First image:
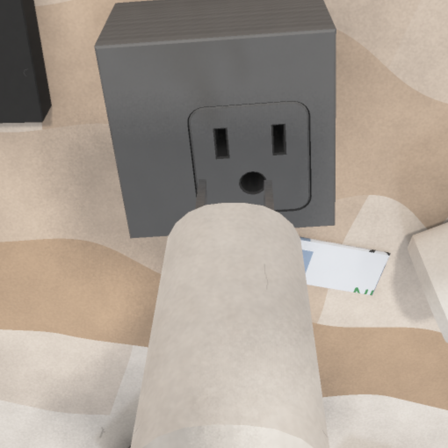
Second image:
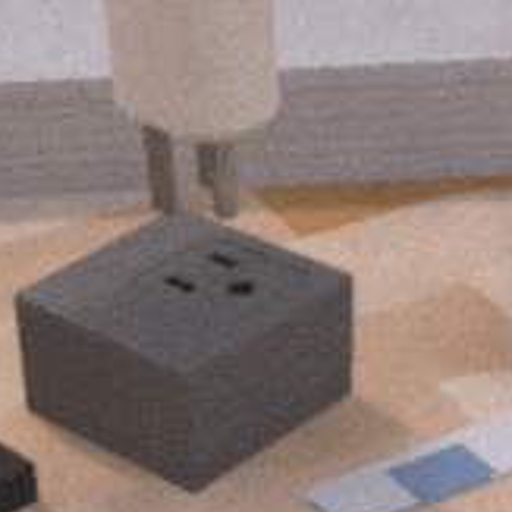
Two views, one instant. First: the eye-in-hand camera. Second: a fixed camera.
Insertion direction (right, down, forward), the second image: [0.06, 0.74, 0.67]
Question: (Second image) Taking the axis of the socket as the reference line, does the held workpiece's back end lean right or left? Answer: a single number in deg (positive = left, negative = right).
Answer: +3
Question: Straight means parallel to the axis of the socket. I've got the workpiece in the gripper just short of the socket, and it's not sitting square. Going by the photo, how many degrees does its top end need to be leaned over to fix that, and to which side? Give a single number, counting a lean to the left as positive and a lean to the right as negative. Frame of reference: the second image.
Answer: -3°
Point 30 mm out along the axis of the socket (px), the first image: (257, 250)
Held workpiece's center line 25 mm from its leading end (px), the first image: (233, 301)
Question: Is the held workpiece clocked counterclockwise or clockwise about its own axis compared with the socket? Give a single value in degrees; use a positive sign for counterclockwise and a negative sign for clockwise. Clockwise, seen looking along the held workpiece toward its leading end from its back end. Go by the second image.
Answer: -4
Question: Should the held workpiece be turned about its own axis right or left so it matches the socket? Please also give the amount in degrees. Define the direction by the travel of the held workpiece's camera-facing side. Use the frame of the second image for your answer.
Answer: 4° right
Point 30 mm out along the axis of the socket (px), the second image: (214, 140)
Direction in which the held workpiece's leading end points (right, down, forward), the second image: [0.11, 0.75, 0.65]
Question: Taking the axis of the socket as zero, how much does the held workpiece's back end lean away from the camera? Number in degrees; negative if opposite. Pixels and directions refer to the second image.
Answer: +1
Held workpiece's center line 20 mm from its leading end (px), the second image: (197, 110)
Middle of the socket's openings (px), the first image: (251, 161)
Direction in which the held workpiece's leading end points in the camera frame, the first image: [0.02, -0.42, 0.91]
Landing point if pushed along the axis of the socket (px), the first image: (234, 166)
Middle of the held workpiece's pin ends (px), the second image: (206, 208)
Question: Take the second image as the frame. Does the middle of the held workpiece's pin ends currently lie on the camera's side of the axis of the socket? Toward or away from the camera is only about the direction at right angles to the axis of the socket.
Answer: Yes
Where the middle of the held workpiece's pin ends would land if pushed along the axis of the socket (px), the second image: (209, 288)
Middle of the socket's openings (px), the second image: (219, 279)
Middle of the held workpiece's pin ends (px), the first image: (235, 214)
